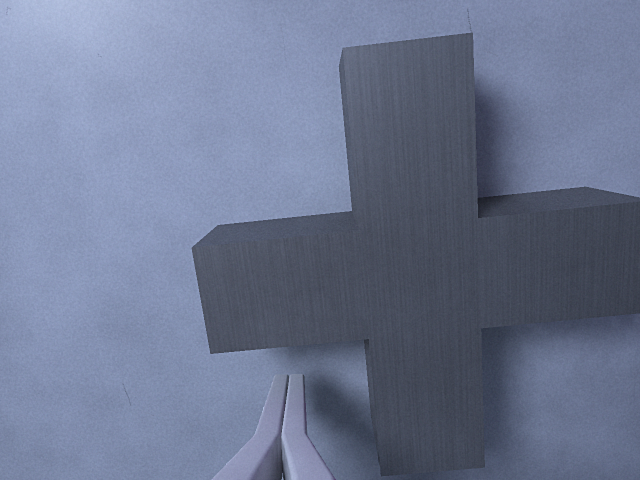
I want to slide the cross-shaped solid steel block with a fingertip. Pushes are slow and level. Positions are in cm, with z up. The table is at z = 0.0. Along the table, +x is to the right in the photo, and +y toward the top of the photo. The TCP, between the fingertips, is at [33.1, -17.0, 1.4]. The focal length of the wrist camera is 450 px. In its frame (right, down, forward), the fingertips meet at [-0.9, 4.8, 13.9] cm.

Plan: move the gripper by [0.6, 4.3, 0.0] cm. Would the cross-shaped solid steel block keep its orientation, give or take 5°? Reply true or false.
false

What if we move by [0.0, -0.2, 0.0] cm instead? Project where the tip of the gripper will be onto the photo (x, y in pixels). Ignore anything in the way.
[290, 401]

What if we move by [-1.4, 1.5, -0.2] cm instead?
[243, 345]
